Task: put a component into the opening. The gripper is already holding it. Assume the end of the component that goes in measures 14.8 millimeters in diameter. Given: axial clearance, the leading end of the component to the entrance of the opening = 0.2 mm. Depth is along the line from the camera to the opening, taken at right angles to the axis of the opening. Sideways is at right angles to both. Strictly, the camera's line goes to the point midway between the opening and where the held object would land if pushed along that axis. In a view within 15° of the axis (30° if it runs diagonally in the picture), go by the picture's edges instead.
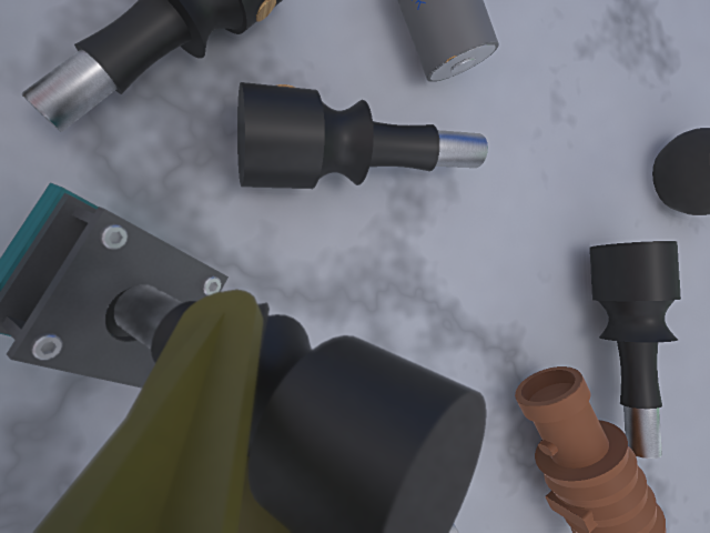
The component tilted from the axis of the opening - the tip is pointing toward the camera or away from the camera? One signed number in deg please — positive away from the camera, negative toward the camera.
-1
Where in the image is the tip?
(138, 307)
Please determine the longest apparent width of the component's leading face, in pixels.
51 px
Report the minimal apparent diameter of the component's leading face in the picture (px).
41 px
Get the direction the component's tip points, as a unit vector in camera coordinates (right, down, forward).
[-0.78, -0.26, 0.57]
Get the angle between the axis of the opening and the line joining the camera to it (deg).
33 degrees
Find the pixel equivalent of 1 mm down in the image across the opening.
3.6
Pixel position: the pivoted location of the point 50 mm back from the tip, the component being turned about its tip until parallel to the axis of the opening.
(244, 373)
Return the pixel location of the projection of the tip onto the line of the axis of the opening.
(135, 314)
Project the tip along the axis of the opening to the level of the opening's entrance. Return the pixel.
(138, 307)
